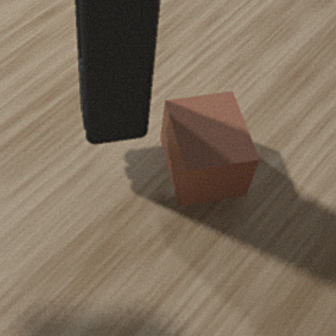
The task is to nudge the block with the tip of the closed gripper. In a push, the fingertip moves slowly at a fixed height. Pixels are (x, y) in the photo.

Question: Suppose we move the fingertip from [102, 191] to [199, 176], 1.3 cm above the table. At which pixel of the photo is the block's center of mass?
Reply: [205, 148]

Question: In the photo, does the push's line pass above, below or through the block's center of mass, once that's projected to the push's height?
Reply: Below it

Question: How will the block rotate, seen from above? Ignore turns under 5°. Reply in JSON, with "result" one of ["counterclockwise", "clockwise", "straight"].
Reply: {"result": "counterclockwise"}
